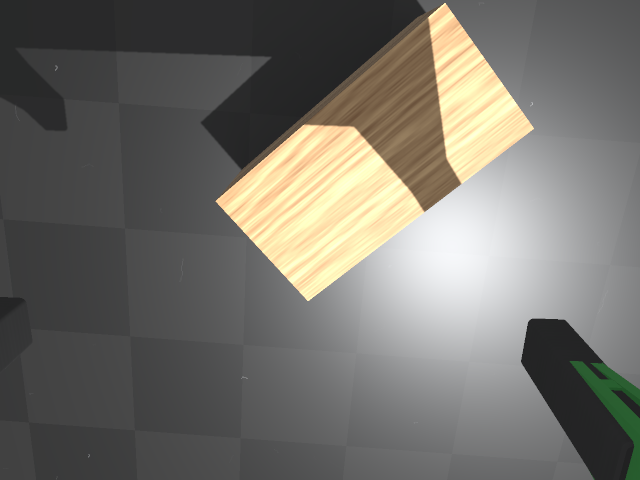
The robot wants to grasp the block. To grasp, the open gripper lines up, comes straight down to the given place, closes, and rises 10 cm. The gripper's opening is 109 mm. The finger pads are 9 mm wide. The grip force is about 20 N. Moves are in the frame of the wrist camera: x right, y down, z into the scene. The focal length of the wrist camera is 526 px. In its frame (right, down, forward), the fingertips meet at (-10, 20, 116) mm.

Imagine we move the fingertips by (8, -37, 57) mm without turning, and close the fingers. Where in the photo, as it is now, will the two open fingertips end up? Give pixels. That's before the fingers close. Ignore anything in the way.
(151, 183) and (482, 196)

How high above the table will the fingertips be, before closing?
30 mm

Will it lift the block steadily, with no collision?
Yes
